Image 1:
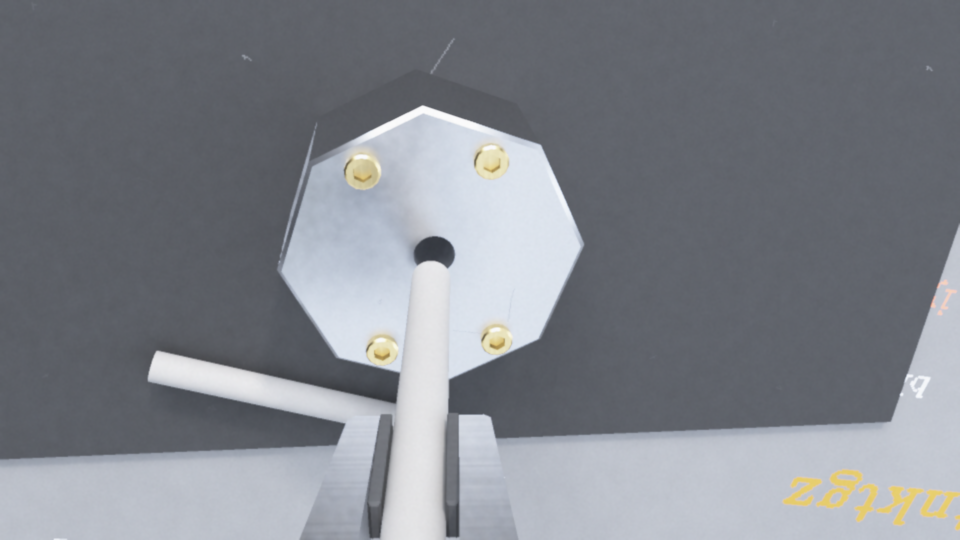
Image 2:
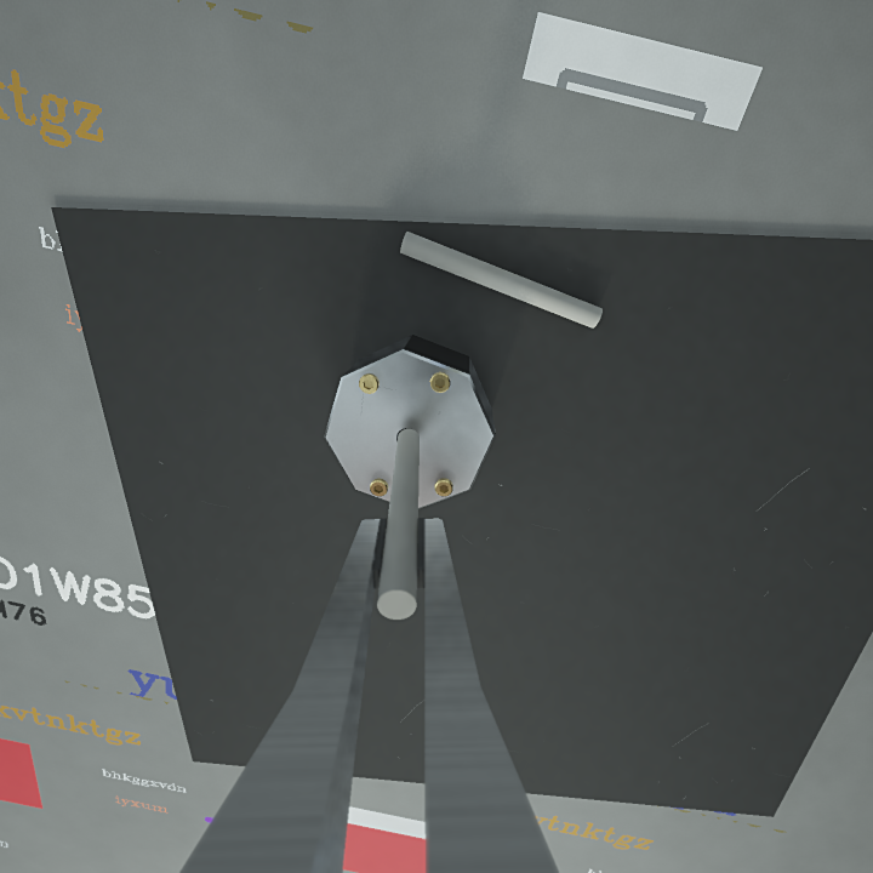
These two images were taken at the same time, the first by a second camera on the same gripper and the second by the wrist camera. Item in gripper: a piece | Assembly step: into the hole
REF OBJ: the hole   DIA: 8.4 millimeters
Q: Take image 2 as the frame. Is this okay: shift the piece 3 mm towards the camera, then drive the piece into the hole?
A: No. That move goes the wrong way. Tilt the piece's rear end 6° left, pivoting on its leading end. Shift the piece 3 mm away from the camera. Then slide it straight in.
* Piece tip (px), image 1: (431, 278)
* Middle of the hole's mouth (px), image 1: (434, 255)
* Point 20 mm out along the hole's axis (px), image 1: (441, 305)
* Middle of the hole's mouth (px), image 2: (407, 439)
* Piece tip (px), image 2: (408, 438)
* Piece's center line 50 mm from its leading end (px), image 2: (402, 526)
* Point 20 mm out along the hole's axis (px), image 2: (400, 463)
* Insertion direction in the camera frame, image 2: [0.06, -0.38, 0.92]
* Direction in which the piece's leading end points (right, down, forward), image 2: [-0.03, -0.42, 0.91]
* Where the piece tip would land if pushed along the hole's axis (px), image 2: (410, 432)
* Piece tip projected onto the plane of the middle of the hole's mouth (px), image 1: (429, 266)
